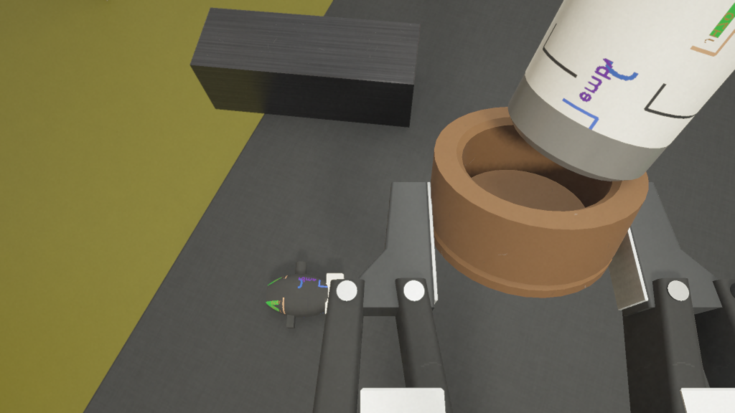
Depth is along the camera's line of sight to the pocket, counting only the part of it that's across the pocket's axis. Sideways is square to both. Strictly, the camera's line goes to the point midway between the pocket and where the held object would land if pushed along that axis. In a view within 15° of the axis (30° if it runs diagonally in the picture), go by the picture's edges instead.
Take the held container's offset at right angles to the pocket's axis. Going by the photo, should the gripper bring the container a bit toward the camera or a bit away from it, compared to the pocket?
A bit toward the camera, 4.0 mm.
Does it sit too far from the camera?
Yes.
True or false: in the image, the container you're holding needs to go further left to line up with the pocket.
True
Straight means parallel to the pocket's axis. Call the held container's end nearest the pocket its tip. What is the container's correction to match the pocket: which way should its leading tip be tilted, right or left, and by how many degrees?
Right, 13.9 degrees
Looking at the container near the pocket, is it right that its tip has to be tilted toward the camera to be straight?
No
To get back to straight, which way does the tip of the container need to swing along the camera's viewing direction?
Away from the camera
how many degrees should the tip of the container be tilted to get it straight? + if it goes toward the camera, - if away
-8.2°
